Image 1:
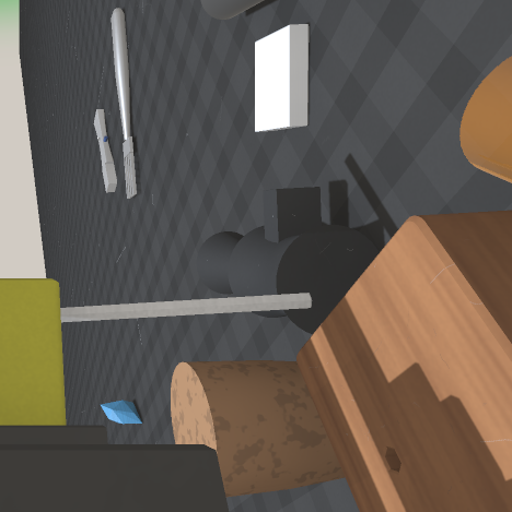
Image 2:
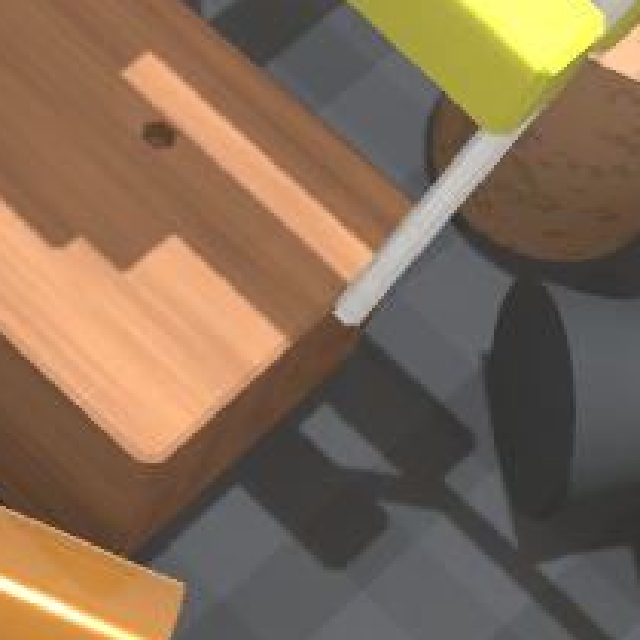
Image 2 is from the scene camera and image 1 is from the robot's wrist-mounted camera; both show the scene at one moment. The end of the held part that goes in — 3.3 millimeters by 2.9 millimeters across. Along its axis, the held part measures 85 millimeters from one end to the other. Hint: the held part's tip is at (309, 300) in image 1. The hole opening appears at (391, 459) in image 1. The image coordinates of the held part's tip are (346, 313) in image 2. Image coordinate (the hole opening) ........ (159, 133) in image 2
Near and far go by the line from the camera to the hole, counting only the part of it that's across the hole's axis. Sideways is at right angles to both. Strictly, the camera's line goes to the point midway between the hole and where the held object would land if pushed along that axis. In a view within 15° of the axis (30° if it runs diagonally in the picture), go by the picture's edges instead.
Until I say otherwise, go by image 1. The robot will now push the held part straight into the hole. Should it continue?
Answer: No. Tilt the held part's tail end 9 degrees nearer to the camera, pivoting on its leading end. Move the held part 28 mm toward the bottom of the picture and 8 mm nearer to the camera. Then guide it straight in.
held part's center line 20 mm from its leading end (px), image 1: (202, 306)
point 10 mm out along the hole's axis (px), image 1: (332, 464)
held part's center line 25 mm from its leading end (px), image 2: (446, 195)
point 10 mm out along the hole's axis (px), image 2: (178, 87)
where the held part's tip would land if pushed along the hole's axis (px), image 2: (339, 327)
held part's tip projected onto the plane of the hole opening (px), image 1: (325, 299)
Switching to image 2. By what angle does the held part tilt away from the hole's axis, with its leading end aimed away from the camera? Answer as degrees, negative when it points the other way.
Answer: -6
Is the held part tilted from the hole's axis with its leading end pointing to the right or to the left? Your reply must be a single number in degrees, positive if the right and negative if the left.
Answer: -7
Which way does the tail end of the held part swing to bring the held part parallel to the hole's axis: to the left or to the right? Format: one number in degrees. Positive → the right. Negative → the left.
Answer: -7
